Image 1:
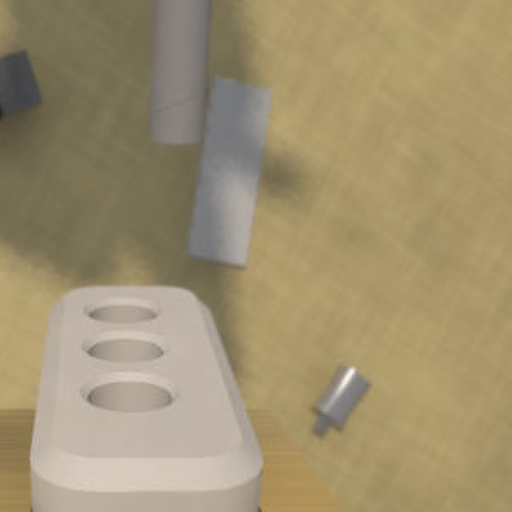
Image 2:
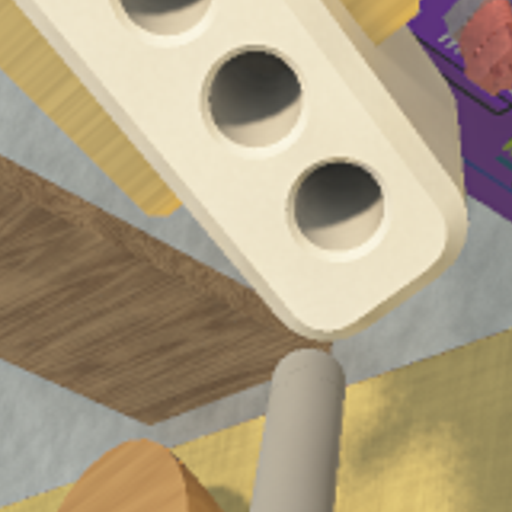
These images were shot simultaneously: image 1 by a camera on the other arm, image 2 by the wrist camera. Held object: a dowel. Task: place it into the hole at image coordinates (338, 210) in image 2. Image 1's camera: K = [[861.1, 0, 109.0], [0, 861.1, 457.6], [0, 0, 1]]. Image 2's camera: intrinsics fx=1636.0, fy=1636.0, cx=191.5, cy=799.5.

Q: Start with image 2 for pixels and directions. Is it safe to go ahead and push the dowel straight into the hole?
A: No. Shift the dowel 1.9 mm to the right and 8.2 mm nearer to the camera. Then push it straight in.
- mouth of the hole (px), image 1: (122, 309)
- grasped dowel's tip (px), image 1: (176, 138)
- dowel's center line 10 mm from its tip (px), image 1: (180, 53)
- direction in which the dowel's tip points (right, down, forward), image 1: [-0.01, 0.86, 0.51]
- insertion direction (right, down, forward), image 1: [0.00, 0.88, 0.48]
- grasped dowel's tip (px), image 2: (308, 383)
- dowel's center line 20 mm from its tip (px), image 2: (295, 488)
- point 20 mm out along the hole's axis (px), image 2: (334, 296)
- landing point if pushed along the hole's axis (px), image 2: (315, 287)
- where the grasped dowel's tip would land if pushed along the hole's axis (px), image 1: (170, 298)
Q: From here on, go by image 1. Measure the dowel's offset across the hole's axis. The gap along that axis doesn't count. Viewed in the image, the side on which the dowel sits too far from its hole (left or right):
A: Right
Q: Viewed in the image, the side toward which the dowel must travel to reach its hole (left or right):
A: Left
